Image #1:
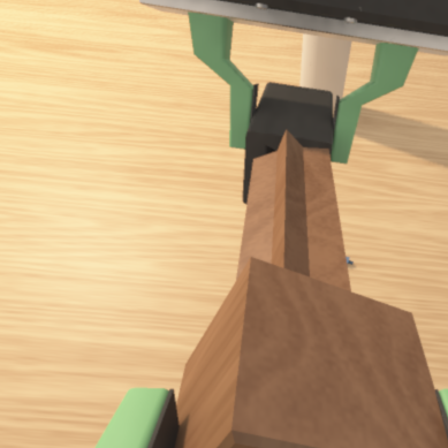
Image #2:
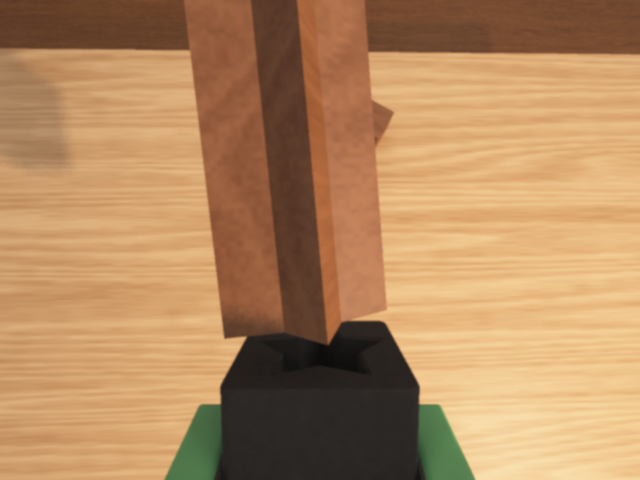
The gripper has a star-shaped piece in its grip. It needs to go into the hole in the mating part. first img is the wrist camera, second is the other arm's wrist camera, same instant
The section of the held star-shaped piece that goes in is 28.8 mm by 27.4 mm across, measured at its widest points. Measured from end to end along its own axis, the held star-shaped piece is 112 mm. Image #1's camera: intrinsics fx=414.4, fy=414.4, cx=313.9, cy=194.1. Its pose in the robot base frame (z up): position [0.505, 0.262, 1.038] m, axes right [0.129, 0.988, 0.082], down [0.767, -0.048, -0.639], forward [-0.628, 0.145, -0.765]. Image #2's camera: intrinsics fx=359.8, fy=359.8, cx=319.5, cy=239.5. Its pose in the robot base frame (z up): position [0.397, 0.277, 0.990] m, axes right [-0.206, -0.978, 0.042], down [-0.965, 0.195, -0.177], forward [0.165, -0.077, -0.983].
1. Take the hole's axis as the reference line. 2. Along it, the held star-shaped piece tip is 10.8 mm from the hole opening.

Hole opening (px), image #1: (285, 175)
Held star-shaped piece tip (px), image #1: (293, 164)
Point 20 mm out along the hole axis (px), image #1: (280, 202)
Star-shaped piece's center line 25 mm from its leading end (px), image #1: (293, 202)
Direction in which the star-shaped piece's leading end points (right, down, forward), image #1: [-0.05, -0.57, 0.82]
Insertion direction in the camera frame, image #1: [0.04, -0.55, 0.83]
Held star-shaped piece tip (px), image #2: (304, 316)
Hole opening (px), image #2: (320, 346)
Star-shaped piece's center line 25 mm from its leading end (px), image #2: (291, 179)
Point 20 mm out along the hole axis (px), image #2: (320, 257)
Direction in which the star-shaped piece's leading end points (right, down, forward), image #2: [0.09, 0.99, 0.10]
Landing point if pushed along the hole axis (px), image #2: (304, 372)
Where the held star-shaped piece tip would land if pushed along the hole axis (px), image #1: (295, 151)

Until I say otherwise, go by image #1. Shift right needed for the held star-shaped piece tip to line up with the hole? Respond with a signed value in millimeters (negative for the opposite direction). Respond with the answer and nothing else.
-2

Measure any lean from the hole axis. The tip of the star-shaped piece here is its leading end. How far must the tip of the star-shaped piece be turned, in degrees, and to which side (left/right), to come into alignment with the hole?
5 degrees, right

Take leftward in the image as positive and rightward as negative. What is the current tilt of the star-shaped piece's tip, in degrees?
5°

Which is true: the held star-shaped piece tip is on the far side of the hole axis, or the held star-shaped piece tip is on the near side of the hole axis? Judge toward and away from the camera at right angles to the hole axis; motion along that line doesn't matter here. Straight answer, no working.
Near side

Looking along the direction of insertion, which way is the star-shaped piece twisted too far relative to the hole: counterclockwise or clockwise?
clockwise

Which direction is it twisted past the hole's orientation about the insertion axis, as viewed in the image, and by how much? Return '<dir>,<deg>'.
clockwise,20
